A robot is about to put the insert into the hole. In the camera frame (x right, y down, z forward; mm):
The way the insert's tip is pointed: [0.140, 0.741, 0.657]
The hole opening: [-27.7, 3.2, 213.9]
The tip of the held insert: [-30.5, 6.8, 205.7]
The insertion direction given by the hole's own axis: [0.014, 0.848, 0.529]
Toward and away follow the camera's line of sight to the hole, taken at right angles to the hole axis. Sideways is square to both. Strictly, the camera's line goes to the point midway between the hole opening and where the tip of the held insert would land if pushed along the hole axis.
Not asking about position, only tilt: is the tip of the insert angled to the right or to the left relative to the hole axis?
right
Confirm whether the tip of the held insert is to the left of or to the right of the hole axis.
left
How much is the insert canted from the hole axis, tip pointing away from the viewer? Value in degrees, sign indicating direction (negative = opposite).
+8
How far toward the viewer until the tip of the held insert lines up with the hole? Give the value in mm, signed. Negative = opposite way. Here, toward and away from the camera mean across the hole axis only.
-8.2
